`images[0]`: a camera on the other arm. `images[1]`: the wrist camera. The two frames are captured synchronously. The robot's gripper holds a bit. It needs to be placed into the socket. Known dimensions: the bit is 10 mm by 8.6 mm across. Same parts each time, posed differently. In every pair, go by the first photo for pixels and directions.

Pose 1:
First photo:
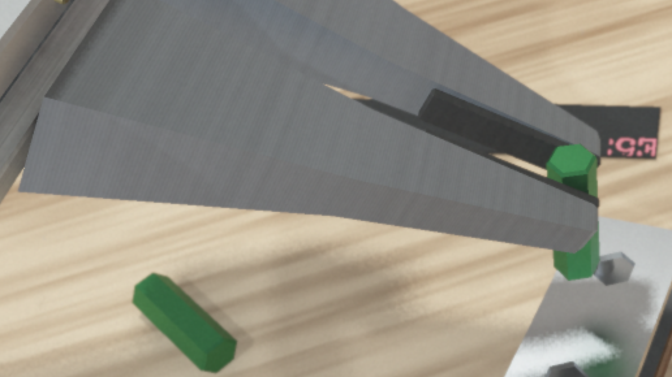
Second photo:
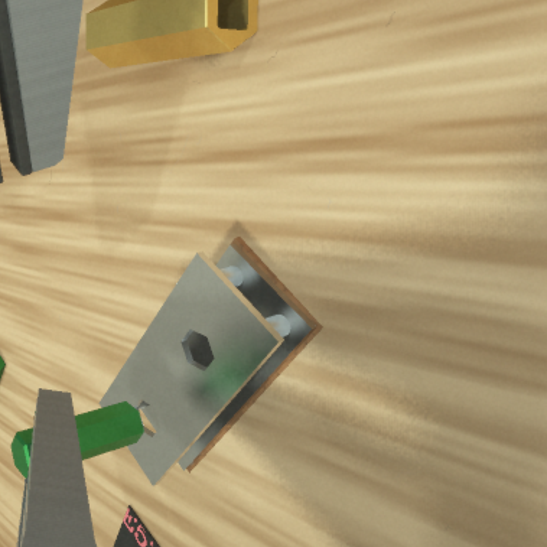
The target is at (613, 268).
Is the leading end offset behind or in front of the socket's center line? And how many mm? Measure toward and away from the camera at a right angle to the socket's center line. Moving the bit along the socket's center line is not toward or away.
In front, 7.6 mm

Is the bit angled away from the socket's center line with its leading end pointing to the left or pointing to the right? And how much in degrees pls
Left, 7 degrees

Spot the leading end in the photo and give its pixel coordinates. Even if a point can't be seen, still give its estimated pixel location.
(577, 265)

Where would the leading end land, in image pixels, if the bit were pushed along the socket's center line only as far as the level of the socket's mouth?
(585, 302)

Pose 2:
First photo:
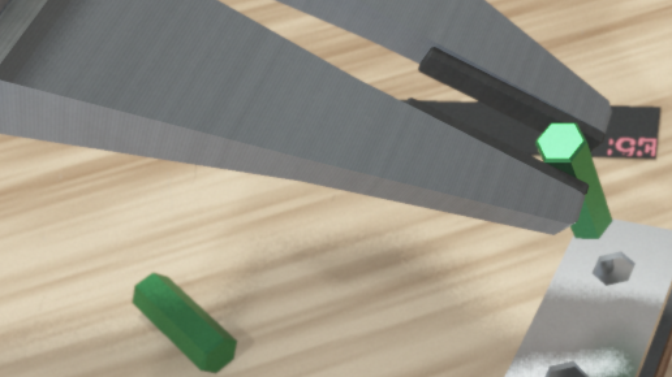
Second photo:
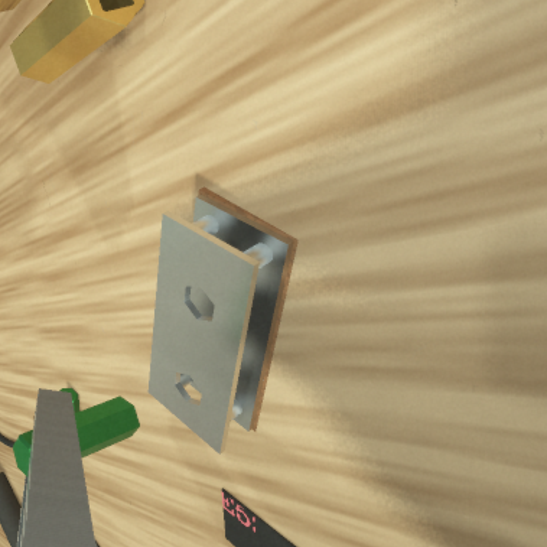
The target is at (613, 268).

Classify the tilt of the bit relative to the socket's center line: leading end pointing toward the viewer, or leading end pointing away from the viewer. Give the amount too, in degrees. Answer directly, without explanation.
Away, 13 degrees

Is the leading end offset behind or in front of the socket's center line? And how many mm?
In front, 5.3 mm

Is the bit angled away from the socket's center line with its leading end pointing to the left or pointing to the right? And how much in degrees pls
Right, 4 degrees

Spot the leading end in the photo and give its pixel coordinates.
(590, 221)

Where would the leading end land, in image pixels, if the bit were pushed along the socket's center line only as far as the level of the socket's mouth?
(604, 289)

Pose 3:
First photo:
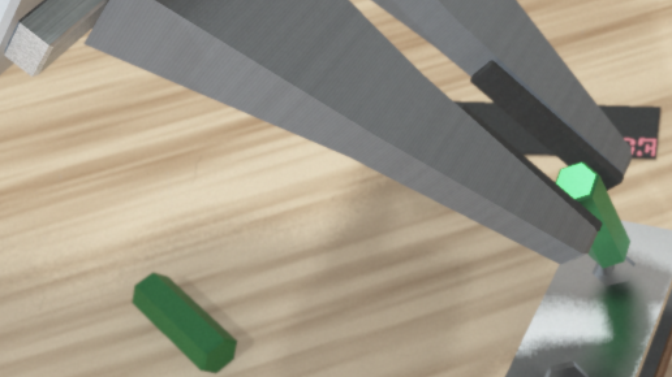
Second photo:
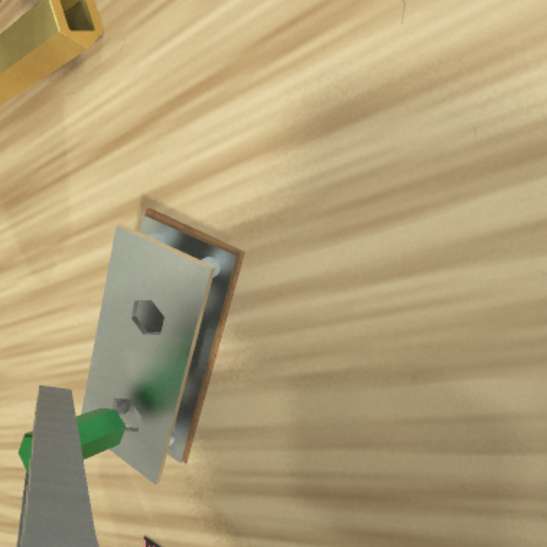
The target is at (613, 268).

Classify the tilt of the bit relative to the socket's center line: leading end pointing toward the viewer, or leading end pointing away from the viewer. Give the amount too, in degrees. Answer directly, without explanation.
Away, 14 degrees

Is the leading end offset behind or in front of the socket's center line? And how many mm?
0.0 mm

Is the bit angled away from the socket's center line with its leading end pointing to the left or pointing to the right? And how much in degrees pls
Right, 8 degrees

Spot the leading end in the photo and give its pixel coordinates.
(609, 249)

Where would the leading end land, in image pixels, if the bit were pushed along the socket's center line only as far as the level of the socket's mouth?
(613, 268)

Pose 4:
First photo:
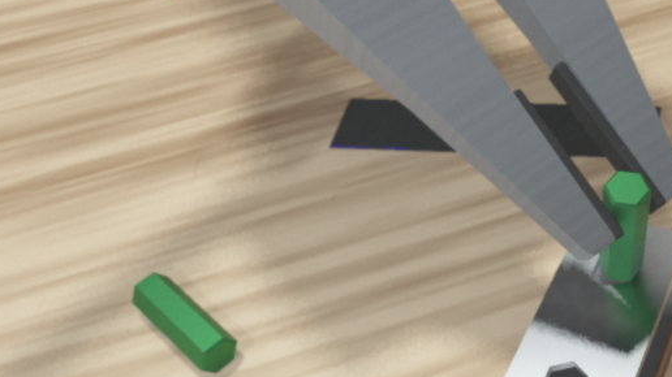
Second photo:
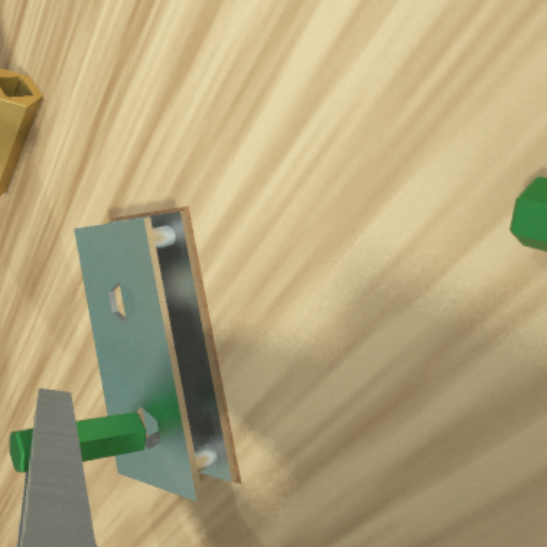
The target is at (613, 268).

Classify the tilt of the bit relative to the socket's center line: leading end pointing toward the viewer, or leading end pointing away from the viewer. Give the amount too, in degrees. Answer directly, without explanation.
Away, 12 degrees

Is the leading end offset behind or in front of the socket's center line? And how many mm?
In front, 0.3 mm

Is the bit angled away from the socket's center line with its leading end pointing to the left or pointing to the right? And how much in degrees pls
Left, 8 degrees

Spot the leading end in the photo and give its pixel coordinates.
(620, 264)

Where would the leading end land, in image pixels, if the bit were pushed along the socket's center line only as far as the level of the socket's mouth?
(621, 267)
